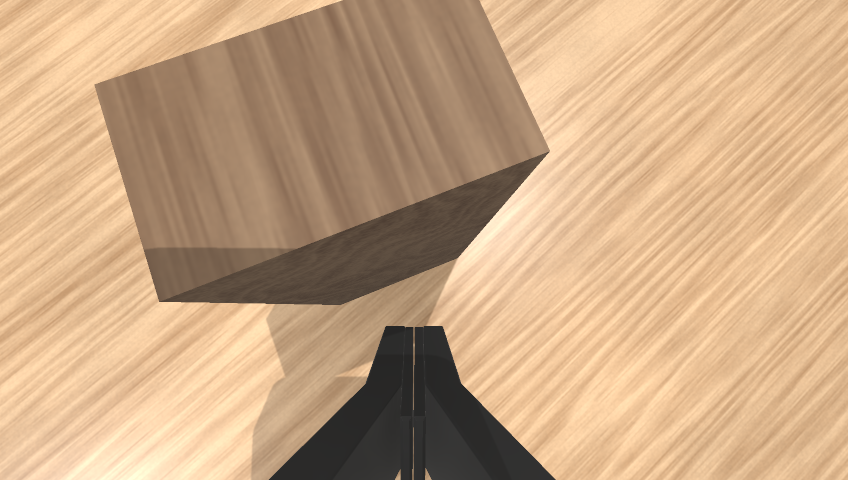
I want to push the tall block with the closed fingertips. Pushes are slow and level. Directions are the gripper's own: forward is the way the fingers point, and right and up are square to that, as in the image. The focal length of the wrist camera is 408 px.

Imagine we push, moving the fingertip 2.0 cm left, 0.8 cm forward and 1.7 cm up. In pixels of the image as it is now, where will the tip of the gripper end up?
(326, 277)

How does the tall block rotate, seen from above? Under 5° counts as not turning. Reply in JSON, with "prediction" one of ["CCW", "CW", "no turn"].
{"prediction": "CW"}
